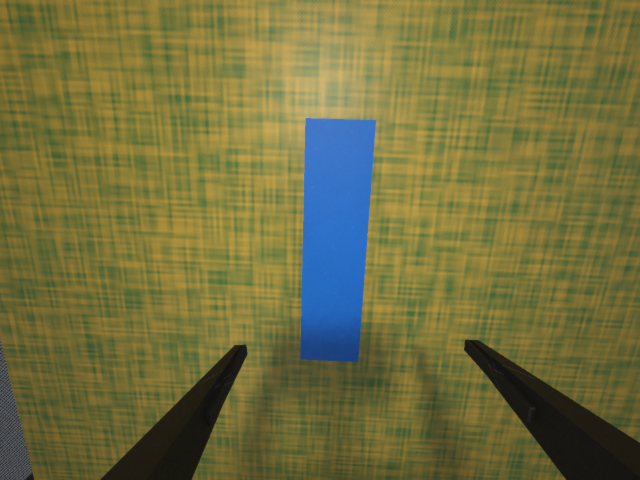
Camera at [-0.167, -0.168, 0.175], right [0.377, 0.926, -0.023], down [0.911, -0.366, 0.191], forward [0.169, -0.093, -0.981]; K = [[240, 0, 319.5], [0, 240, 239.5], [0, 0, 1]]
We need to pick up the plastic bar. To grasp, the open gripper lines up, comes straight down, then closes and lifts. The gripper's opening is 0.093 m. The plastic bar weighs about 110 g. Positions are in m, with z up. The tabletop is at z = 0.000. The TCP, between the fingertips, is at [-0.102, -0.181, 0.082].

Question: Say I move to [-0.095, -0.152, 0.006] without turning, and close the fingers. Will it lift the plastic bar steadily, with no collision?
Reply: No

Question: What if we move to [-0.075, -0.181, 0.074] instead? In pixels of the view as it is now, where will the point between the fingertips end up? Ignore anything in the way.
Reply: [372, 383]

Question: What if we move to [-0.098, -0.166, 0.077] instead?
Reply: [388, 337]

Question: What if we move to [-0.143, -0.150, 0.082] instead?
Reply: [392, 233]

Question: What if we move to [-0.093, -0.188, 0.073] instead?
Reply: [345, 355]

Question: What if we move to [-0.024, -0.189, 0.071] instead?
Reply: [388, 461]

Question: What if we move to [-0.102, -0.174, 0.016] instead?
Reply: [351, 284]

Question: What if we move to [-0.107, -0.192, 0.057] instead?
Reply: [325, 317]
